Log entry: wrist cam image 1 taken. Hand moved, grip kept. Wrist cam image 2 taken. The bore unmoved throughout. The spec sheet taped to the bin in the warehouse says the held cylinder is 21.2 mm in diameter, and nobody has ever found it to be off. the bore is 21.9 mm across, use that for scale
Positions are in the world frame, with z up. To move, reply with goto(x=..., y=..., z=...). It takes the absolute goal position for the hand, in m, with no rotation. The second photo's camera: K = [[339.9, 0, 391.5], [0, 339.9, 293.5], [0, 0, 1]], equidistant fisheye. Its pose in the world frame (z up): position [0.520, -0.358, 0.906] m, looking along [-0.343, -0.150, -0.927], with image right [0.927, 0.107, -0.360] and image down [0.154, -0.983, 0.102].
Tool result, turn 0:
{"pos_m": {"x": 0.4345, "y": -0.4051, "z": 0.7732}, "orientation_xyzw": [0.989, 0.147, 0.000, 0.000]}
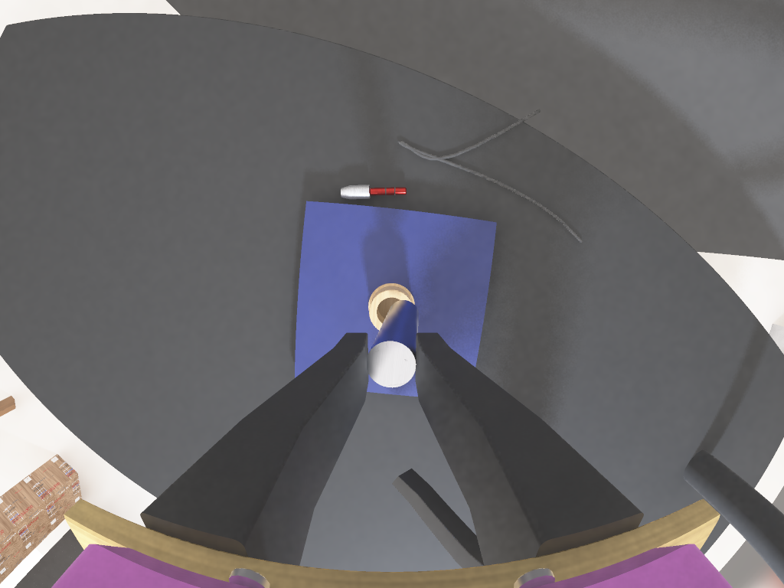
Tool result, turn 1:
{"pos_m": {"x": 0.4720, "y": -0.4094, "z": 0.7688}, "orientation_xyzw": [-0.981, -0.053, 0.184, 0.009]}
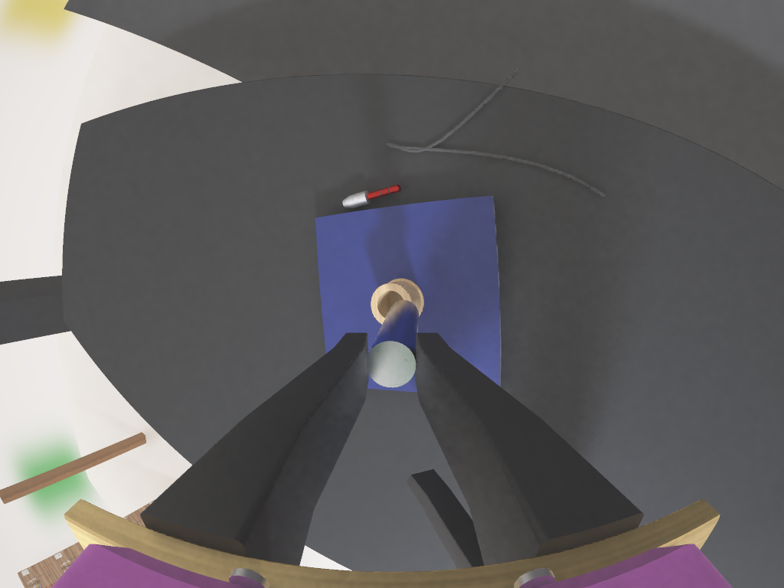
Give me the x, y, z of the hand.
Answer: {"x": 0.4720, "y": -0.4094, "z": 0.7688}
